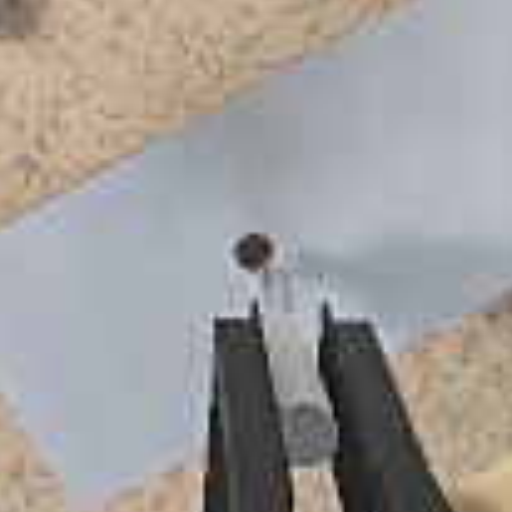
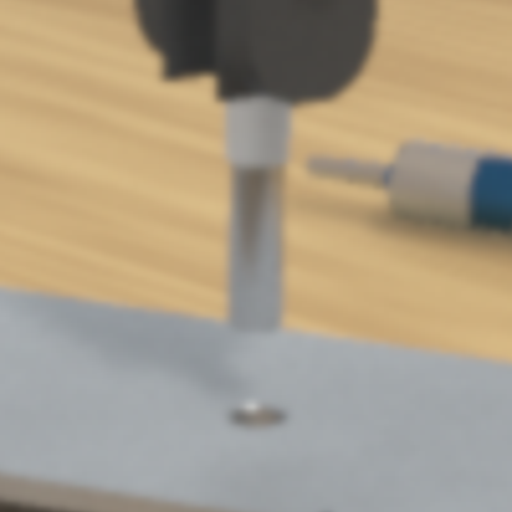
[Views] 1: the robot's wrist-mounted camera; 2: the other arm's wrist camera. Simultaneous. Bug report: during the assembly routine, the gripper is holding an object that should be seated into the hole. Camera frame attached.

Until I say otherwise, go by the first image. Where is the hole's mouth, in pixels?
[254, 253]
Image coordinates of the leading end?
[270, 281]
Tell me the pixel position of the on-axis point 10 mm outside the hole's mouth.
[261, 288]
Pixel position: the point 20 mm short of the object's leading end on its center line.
[287, 361]
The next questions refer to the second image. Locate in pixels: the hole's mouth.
[256, 415]
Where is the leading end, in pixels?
[255, 325]
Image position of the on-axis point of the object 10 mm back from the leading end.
[257, 198]
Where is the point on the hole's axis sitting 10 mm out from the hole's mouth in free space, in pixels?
[258, 290]
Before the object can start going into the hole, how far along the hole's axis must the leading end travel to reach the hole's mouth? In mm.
6.7 mm
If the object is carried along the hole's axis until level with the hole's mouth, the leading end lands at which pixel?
[254, 408]
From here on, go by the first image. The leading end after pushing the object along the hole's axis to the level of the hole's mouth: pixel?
[265, 258]
